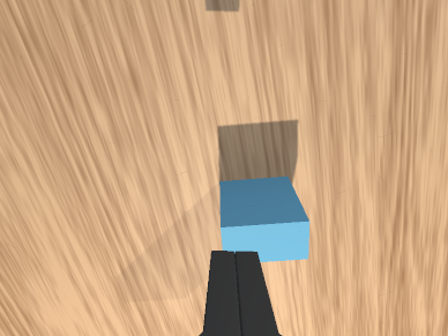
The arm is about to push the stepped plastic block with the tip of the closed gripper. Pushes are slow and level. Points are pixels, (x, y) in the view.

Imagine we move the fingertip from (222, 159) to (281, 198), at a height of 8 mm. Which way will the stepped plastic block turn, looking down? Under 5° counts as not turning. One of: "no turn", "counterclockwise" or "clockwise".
clockwise
